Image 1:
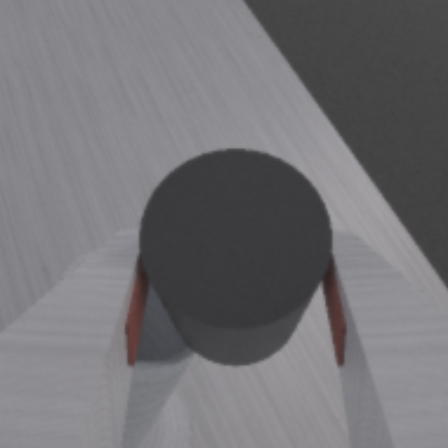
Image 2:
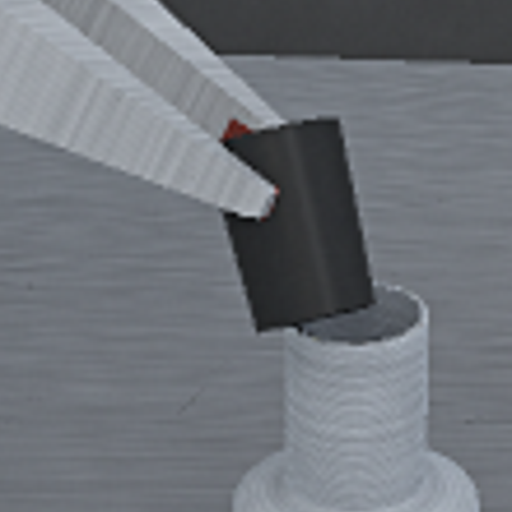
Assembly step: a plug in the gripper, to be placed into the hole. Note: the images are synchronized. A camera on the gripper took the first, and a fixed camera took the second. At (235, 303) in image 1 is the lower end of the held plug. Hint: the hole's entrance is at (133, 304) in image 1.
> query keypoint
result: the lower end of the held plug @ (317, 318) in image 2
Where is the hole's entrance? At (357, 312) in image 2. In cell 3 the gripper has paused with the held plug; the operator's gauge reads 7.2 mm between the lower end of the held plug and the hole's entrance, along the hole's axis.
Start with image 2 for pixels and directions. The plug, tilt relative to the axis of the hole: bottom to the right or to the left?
right

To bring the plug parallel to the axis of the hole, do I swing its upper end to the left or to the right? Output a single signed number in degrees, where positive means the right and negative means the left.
14

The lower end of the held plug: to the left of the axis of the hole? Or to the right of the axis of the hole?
left

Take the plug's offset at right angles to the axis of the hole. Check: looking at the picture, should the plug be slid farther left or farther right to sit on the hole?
Farther right

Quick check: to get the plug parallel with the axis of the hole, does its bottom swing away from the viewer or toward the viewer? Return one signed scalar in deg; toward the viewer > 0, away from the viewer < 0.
-30

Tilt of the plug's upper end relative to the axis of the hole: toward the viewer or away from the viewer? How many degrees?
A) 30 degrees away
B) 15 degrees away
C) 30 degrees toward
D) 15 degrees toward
A

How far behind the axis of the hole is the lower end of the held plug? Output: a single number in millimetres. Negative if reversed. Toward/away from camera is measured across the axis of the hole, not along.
-16
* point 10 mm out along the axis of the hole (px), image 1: (147, 272)
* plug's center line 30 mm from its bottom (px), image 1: (235, 255)
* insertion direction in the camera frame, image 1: [-0.35, 0.80, 0.48]
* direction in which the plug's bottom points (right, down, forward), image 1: [0.00, 0.55, 0.84]
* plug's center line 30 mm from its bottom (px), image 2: (283, 179)
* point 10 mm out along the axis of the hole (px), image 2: (357, 271)
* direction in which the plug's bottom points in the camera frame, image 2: [0.24, 0.97, -0.04]
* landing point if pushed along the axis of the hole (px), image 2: (317, 349)
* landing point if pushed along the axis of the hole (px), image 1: (223, 324)

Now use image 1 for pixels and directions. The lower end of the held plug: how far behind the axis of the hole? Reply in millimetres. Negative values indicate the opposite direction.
6

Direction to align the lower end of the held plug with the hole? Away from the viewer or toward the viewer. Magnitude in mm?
toward, 6 mm

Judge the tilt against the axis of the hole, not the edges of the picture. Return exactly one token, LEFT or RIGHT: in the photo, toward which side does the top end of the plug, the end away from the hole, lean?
LEFT

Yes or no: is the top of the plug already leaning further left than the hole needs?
yes
